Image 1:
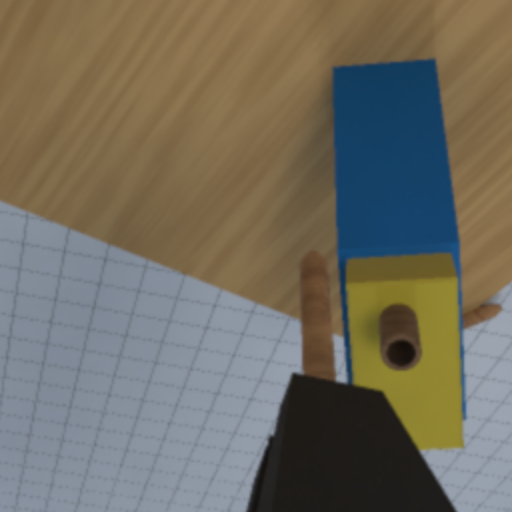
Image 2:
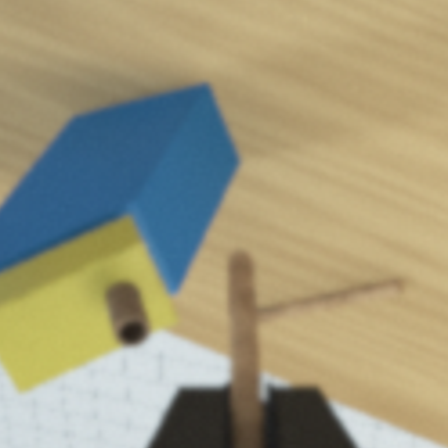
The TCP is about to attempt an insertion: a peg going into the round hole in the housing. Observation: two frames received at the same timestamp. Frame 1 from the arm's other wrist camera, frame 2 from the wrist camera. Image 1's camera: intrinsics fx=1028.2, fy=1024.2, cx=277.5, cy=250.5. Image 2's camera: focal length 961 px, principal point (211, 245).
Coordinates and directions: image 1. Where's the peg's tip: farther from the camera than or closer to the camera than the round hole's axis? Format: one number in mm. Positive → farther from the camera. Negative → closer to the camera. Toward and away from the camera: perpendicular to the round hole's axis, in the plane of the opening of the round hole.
-29.2
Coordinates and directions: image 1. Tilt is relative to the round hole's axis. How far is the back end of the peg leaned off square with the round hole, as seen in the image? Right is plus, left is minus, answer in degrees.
3.7°
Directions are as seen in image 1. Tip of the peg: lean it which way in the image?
Right
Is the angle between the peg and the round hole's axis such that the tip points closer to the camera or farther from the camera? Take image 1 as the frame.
closer
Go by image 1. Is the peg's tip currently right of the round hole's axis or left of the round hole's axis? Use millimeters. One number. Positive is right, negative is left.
-18.7
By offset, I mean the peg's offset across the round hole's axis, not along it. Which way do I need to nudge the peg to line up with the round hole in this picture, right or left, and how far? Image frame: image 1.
Right, 18.7 mm
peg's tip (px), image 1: (313, 255)
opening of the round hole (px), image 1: (401, 353)
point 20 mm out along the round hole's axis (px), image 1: (404, 393)
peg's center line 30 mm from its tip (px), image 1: (317, 348)
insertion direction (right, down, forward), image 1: [0.07, -0.33, 0.94]
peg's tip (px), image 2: (240, 253)
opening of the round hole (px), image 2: (132, 332)
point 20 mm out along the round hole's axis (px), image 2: (145, 377)
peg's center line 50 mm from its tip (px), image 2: (247, 411)
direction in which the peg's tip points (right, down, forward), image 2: [0.00, -0.55, 0.84]
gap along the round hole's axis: 16.5 mm
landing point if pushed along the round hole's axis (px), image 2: (223, 223)
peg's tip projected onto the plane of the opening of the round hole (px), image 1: (316, 230)
